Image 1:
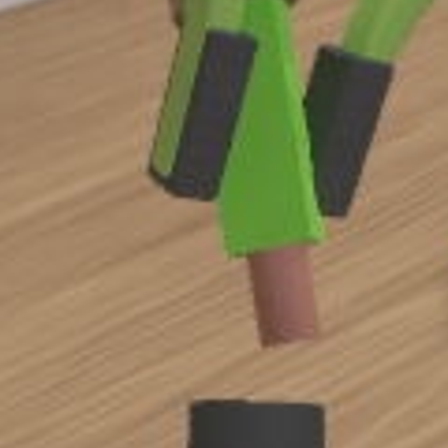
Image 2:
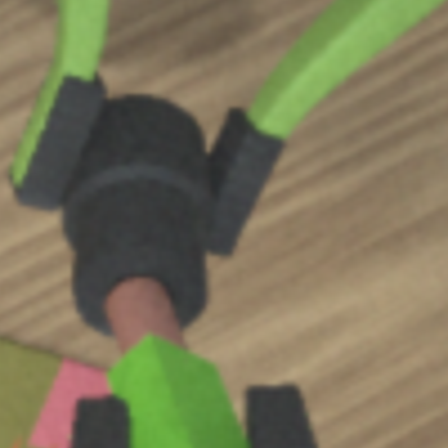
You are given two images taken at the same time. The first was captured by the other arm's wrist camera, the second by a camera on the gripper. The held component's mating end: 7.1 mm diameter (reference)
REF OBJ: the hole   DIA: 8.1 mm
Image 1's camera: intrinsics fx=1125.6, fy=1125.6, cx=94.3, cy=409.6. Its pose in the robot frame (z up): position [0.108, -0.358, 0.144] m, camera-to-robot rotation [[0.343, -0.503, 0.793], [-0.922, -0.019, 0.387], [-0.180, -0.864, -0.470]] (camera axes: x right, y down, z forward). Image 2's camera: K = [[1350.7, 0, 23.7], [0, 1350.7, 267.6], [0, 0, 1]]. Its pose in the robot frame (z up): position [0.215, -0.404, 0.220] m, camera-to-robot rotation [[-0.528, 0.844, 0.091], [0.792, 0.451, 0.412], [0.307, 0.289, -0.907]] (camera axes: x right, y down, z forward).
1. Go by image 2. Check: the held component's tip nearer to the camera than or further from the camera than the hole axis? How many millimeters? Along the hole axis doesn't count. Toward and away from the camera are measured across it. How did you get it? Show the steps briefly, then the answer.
Image 2: tip at x=135, y=299, hole at x=140, y=296
Image 1: tip at x=291, y=341, hole at x=256, y=403
Let g be the gap along the axis, d the offset away from image 2's camera, and s the offset to the right in image 2
s ≈ -0.7 mm
In image 2 it looks 0.4 mm out along the axis: 0.72 g + 0.7 d = 0.4
In image 1 it looks 7.4 mm out along the axis: 1.0 g - 0.04 d + 0.02 s = 7.4
Solving: g = 7.1 mm, d = -6.8 mm
Final answer: Nearer, 6.8 mm
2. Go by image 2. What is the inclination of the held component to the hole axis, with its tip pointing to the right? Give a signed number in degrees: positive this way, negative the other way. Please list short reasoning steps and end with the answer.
Tip at x=135, y=299
20 mm back along its center line: x=183, y=429
If it were straight, that would be at x=140, y=436
The difference has a component of 42.9 px to the right
At about 9.6 px/mm, that's 42.9 / 9.6 = 4.5 mm
Its rear end leans asin(4.5 / 20) = 13° that way, so its tip points to the left
Final answer: -13
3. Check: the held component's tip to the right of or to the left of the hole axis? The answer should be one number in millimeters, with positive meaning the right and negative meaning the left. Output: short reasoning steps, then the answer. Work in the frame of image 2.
Tip at x=135, y=299, hole at x=140, y=296
Gap along the axis ≈ 7.2 mm
Pushed straight in, it lands at x=133, y=256
Its miss has a component of 5.7 px to the left
Scale that way ≈ 8.31 px/mm
Offset = 5.7 / 8.31 = 0.7 mm
Final answer: -0.7
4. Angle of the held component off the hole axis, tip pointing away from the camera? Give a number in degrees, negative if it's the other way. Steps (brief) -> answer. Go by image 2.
If it were straight, the held component would be seen about 46° from end-on
It's seen about 46° from end-on
Its rear end leans 46 - 46 = 0°
Final answer: 0
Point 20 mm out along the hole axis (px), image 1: x=261, y=243
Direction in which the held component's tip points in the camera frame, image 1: [0.17, 0.98, 0.06]
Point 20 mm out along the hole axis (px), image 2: x=146, y=423
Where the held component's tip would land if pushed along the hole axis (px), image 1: x=289, y=402
